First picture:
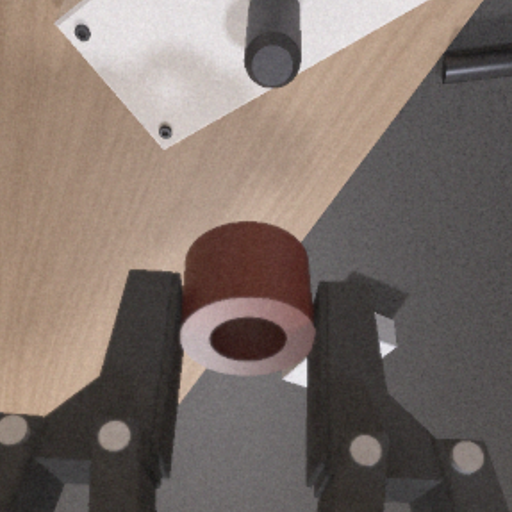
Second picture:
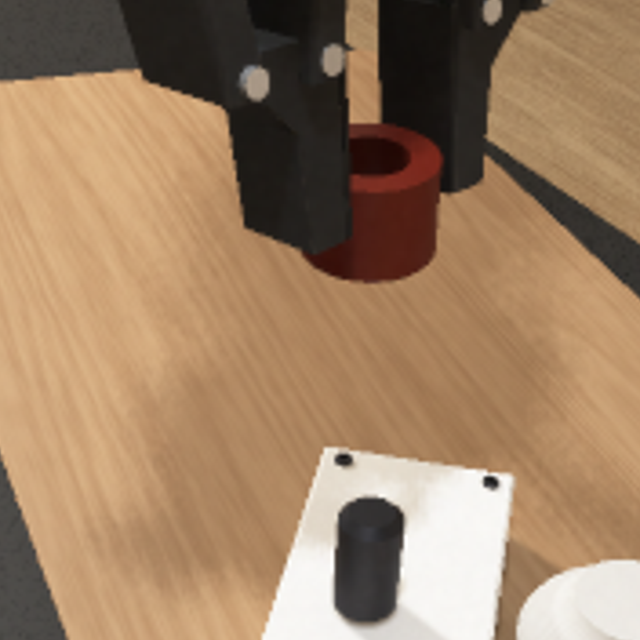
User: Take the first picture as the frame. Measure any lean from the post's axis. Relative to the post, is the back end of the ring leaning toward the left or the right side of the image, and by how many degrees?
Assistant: Toward the right side, 3.3 degrees
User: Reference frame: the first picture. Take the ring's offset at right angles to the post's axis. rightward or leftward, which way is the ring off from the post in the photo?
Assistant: leftward
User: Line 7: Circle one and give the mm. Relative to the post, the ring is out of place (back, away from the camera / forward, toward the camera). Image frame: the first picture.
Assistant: Back, away from the camera, 9 mm
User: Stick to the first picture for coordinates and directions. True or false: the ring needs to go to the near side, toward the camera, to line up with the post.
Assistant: True
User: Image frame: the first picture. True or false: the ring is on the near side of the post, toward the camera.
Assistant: False
